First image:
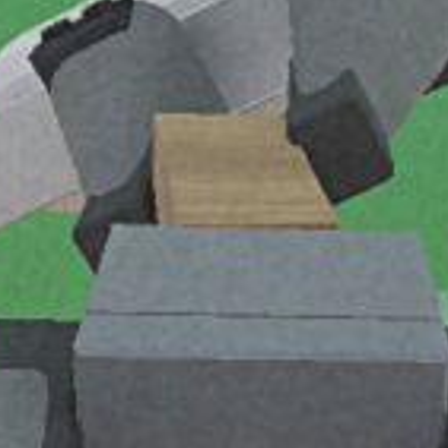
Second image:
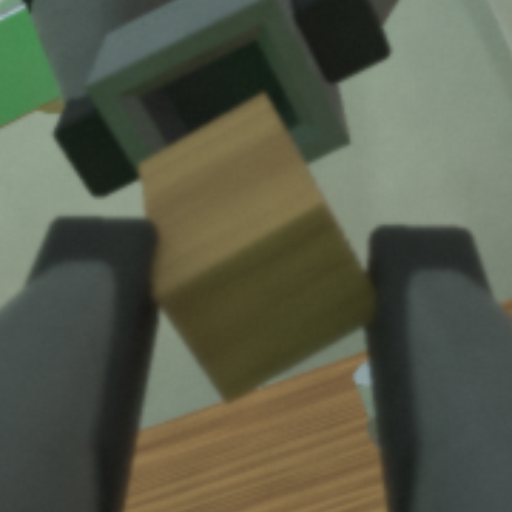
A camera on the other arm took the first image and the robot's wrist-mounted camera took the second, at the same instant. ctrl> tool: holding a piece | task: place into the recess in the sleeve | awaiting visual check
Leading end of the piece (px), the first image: (258, 277)
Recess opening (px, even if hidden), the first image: (266, 343)
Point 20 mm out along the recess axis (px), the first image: (267, 258)
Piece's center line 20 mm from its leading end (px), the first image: (234, 207)
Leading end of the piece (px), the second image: (228, 171)
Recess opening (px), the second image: (220, 115)
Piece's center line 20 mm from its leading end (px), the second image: (249, 234)
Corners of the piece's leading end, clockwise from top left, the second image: (139, 164), (264, 92), (314, 179), (193, 248)
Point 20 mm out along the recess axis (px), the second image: (215, 176)
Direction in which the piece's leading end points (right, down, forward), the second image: [-0.22, -0.34, 0.91]
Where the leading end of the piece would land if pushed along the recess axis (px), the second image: (231, 119)
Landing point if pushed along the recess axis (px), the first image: (255, 353)
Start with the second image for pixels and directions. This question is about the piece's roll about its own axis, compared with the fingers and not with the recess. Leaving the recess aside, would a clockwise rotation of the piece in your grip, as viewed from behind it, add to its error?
No
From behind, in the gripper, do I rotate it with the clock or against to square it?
with
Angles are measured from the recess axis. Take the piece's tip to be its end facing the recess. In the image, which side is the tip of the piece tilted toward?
Left
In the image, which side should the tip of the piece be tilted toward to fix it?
Right
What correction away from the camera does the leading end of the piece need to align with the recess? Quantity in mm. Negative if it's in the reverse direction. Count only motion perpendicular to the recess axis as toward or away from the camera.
-0.4
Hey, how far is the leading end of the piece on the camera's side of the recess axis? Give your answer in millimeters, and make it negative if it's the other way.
-0.4
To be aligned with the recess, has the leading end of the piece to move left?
Yes
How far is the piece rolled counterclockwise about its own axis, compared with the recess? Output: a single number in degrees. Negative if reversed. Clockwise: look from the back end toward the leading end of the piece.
+1.2
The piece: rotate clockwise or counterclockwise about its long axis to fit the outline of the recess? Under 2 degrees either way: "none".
none
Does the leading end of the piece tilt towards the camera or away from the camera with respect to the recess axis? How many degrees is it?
5.0 degrees away
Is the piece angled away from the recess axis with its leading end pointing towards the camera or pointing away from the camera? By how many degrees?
5.0 degrees away
